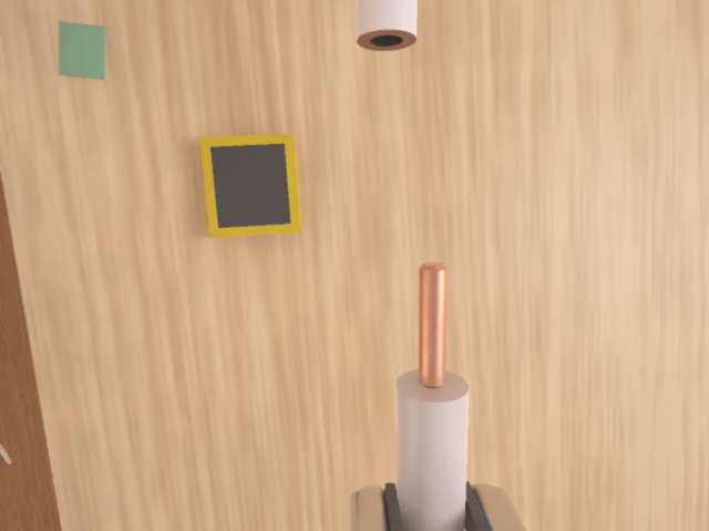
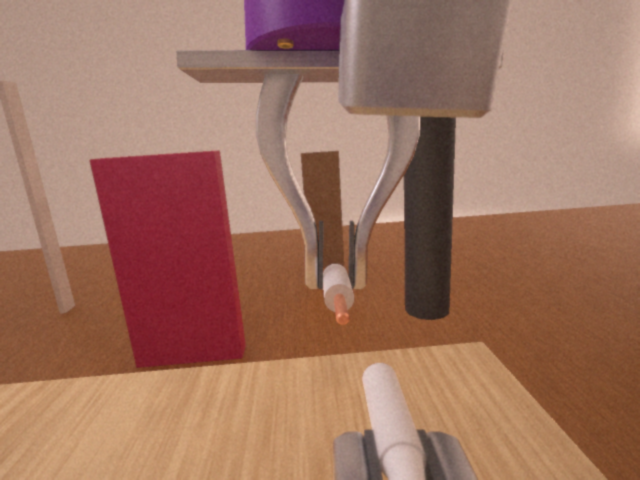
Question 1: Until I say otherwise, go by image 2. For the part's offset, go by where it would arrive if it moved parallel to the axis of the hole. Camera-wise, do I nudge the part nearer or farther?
farther
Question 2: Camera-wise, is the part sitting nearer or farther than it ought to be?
nearer
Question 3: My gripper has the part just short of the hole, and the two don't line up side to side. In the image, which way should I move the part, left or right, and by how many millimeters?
Right, 6 mm
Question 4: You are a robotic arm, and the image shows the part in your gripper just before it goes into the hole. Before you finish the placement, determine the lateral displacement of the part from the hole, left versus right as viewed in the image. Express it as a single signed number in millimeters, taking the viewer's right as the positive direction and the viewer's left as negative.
-6 mm
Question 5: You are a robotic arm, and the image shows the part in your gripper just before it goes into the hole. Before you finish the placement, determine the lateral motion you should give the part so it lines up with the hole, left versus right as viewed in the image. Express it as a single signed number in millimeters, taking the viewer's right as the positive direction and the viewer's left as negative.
+6 mm
